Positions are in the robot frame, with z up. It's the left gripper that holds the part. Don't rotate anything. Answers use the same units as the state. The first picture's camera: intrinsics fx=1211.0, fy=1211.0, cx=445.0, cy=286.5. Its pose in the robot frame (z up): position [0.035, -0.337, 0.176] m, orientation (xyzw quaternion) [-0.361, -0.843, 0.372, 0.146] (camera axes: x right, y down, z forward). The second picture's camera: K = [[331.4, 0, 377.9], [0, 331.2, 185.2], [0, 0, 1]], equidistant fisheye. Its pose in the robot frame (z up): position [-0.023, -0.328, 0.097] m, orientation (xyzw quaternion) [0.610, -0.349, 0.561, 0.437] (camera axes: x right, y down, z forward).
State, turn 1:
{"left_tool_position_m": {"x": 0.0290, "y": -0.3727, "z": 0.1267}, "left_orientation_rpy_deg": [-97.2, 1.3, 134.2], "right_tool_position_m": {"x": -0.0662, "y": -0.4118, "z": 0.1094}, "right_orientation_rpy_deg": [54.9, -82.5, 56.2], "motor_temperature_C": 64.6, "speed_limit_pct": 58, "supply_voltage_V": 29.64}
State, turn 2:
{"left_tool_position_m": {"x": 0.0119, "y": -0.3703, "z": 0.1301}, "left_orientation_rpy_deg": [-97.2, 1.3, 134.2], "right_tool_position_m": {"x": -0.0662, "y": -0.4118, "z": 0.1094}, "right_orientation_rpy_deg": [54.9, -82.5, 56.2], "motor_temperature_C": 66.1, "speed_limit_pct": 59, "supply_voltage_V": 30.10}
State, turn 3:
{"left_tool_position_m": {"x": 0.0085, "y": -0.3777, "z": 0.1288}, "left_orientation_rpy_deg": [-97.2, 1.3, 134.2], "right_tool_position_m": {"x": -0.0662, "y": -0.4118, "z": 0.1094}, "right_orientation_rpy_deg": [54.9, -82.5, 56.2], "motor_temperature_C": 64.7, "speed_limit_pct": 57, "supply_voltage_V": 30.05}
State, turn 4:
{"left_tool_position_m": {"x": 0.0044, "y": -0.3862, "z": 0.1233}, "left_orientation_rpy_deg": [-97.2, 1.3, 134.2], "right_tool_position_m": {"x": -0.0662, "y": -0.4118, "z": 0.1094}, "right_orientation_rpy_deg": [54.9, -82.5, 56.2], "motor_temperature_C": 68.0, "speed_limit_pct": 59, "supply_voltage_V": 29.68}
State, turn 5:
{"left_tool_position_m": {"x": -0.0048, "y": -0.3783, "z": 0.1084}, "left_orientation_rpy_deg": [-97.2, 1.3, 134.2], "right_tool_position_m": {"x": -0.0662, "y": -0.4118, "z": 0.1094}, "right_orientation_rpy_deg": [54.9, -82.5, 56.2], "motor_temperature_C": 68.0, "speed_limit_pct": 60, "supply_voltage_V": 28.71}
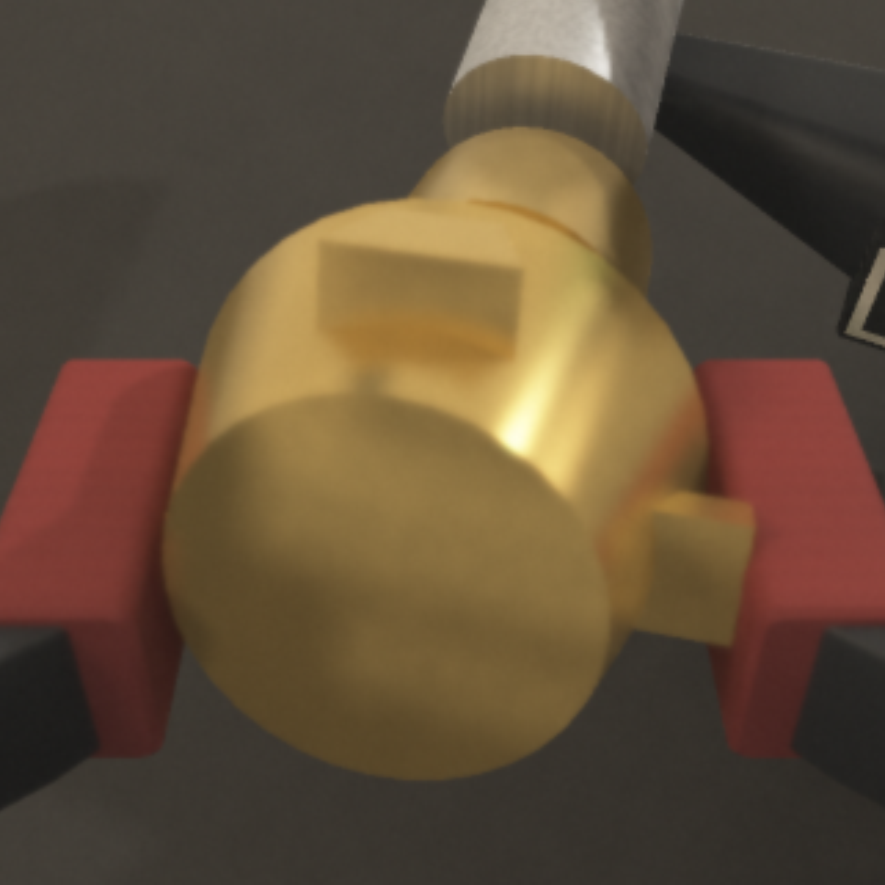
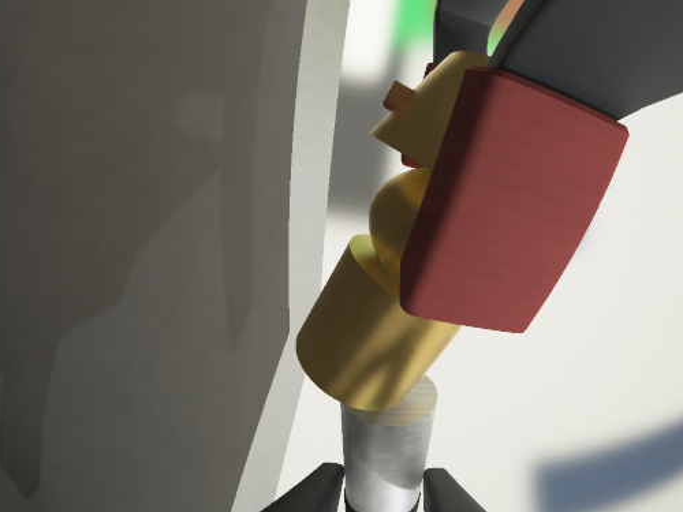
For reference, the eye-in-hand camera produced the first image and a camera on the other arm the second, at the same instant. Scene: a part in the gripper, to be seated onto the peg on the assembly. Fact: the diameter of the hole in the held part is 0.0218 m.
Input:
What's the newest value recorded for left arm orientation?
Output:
[-97.2, 1.3, 134.2]

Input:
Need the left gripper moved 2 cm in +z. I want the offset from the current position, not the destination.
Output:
{"x": 0.0000, "y": 0.0000, "z": 0.0200}
